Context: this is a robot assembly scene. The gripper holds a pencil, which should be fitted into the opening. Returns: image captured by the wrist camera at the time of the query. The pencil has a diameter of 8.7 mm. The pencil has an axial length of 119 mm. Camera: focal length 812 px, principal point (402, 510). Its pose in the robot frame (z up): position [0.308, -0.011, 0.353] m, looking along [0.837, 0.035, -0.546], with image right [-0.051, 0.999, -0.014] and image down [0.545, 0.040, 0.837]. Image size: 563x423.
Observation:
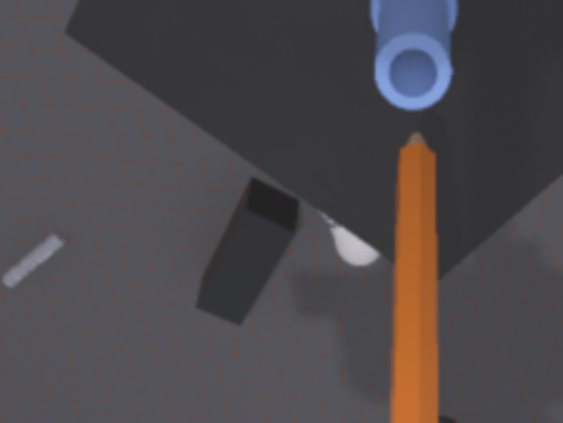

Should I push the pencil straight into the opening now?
Yes. It's lined up and straight, so guide it straight in.

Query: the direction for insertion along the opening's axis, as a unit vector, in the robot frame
[0.00, 0.00, -1.00]

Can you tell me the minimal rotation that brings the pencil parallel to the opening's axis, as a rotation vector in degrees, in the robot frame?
[0, 0, 0]

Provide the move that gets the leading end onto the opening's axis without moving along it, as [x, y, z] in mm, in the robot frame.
[-0.5, -1.0, 0.0]

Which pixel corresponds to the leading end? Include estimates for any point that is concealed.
(416, 131)

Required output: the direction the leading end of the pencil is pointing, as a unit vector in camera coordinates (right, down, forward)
[0.01, -0.84, 0.55]

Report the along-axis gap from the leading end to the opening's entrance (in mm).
23.4 mm

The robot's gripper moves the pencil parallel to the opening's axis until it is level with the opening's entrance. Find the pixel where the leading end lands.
(417, 76)
